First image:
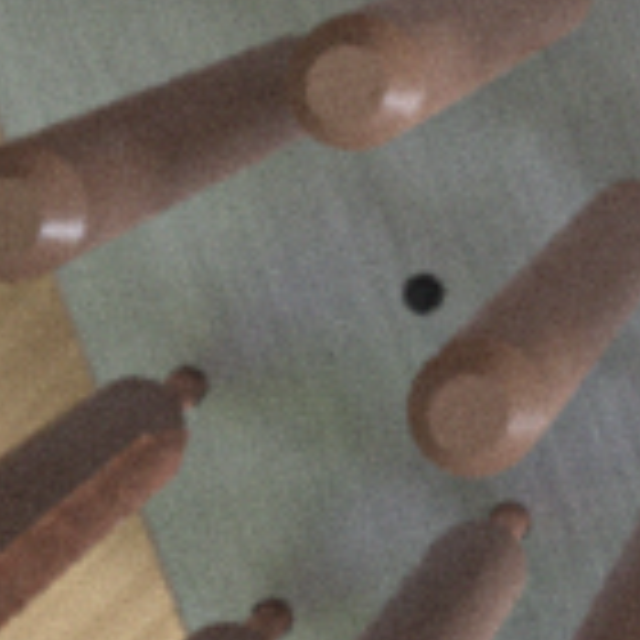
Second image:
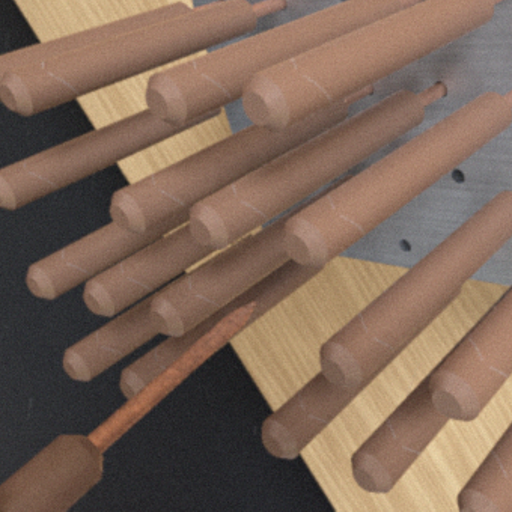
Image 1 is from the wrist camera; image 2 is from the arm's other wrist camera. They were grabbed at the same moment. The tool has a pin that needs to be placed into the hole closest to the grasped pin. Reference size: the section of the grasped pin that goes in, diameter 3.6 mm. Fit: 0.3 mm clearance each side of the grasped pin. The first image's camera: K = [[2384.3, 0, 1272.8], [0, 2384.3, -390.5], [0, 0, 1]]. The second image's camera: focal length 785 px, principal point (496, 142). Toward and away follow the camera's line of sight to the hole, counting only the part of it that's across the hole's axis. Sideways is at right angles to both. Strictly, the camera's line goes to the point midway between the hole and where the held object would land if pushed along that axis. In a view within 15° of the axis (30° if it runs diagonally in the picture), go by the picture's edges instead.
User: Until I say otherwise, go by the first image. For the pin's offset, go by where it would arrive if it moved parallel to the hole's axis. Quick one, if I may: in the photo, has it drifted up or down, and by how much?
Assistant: Up, 5.4 mm

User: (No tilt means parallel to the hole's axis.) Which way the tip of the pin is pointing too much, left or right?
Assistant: It points too much to the right.

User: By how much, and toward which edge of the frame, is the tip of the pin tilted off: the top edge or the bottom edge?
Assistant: 4° toward the top edge
